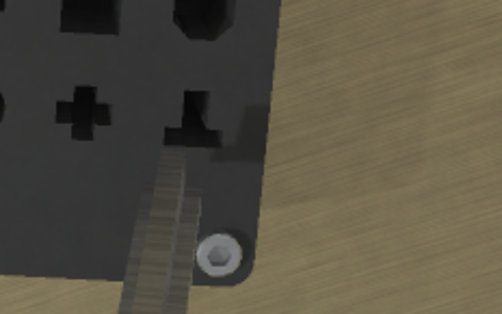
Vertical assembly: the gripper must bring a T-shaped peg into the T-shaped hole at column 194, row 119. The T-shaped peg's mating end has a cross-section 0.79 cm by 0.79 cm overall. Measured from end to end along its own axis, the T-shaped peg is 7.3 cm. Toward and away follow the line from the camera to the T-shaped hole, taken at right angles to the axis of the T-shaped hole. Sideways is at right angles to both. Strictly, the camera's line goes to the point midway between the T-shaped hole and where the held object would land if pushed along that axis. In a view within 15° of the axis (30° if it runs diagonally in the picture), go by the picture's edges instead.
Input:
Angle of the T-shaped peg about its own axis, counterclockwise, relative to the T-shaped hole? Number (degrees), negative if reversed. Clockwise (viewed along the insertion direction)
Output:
3

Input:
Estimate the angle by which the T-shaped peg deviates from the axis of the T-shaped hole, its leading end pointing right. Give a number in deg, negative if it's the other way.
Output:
15

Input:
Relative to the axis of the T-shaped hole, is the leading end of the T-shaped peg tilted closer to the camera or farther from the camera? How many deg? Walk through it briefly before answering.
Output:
Leading end at (173, 174)
30 mm back along its center line: (150, 311)
If it were straight, that would be at (200, 257)
The difference has a component of 38.0 px farther from the camera
At about 8.2 px/mm, that's 38.0 / 8.2 = 4.6 mm
Its tail end leans asin(4.6 / 30) = 9° that way, so its leading end points closer to the camera
=> 9° closer

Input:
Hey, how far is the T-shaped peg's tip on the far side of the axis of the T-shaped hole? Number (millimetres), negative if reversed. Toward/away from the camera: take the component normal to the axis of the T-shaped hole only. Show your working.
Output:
Leading end at (173, 174), T-shaped hole at (194, 119)
Gap along the axis ≈ 10.7 mm
Pushed straight in, it lands at (165, 150)
Its miss has a component of 19.3 px farther from the camera
Scale that way ≈ 6.74 px/mm
Offset = 19.3 / 6.74 = 2.9 mm
=> 2.9

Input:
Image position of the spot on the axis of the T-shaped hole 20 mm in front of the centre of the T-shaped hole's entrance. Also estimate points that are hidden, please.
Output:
(213, 162)

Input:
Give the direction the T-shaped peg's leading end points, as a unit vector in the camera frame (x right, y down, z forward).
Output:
[0.19, -0.47, 0.86]

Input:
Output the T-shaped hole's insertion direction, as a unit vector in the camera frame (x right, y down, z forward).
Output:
[0.01, -0.25, 0.97]

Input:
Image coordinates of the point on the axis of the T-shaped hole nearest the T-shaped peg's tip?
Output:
(204, 140)
